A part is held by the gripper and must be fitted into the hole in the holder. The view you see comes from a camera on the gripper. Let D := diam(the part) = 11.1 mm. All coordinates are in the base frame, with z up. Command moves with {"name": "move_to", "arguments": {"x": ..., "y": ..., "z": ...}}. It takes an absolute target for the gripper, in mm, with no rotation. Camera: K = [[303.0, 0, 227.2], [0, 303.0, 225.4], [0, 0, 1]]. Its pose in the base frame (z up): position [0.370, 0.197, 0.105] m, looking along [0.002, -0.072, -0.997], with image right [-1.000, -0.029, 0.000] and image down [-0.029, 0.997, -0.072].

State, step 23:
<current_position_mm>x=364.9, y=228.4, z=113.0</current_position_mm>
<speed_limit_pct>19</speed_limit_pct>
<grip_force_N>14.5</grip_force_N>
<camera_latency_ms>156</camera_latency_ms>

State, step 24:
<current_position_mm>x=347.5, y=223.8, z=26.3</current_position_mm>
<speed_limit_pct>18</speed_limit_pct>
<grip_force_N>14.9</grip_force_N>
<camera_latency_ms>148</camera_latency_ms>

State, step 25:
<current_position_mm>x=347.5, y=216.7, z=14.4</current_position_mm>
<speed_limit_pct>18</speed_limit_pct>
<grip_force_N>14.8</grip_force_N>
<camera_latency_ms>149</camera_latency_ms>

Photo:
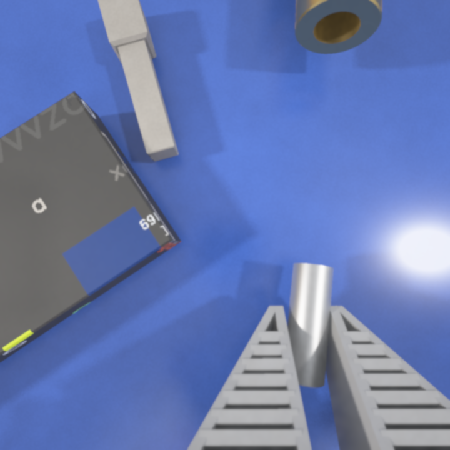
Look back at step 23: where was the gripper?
x=364.9, y=228.4, z=113.0
